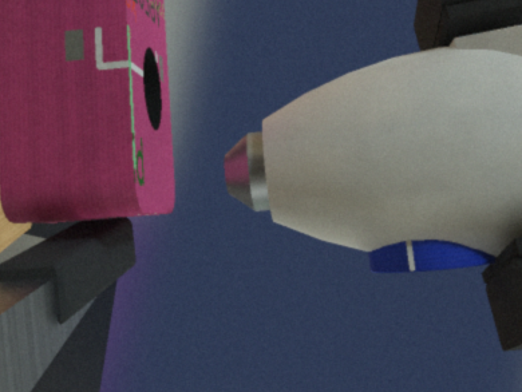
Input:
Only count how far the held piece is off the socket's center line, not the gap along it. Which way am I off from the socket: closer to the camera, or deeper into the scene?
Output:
Closer to the camera.

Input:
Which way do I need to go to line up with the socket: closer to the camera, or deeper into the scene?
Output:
Deeper into the scene.

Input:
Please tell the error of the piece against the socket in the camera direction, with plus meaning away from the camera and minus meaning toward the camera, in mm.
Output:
-3.7 mm

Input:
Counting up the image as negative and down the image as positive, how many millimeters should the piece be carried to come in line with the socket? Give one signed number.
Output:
-11.7 mm
